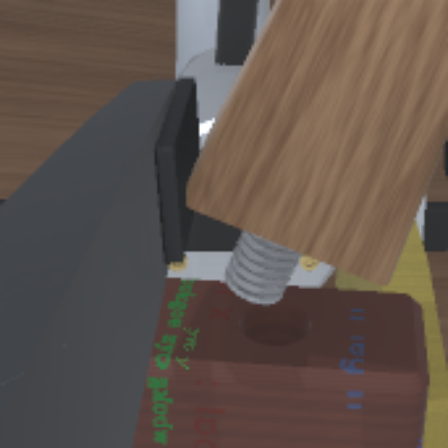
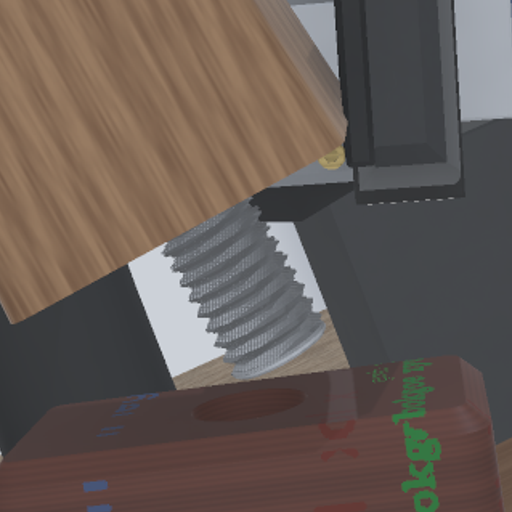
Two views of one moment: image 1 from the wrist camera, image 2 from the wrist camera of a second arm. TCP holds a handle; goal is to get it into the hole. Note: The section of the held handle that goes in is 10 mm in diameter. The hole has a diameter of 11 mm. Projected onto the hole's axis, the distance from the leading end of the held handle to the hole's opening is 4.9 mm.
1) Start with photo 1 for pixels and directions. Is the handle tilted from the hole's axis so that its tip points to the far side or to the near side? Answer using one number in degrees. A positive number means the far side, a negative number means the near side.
-3
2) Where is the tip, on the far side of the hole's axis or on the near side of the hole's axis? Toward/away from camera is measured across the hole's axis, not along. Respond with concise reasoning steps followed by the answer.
Photo 1: tip at [252, 286], hole at [275, 322]
Photo 2: tip at [281, 352], hole at [248, 404]
Let g be the gap along the axis, d the offset away from photo 1's camera, and s the offset to the right in photo 1
s ≈ -3.8 mm
In photo 1 it looks 5.3 mm out along the axis: 0.81 g + 0.59 d + 0.01 s = 5.3
In photo 2 it looks 4.1 mm out along the axis: 0.97 g - 0.23 d + 0.02 s = 4.1
Solving: g = 4.9 mm, d = 2.4 mm
Answer: far side
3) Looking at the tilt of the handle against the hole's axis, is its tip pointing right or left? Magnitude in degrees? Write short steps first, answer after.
Tip at [252, 286]
30 mm back along its center line: [329, 117]
If it were straight, that would be at [259, 107]
The difference has a component of 70.7 px right
At about 6.79 px/mm, that's 70.7 / 6.79 = 10.4 mm
Its tail end leans asin(10.4 / 30) = 20° that way, so its tip points left
Answer: 20° left
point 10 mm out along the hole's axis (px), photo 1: [278, 266]
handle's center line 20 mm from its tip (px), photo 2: [171, 162]
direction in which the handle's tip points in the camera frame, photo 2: [0.50, 0.86, 0.13]
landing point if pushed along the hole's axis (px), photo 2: [289, 404]
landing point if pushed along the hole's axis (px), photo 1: [251, 313]
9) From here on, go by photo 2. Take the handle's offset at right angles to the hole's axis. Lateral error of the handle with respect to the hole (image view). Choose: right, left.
Right
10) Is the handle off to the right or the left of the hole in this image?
The right
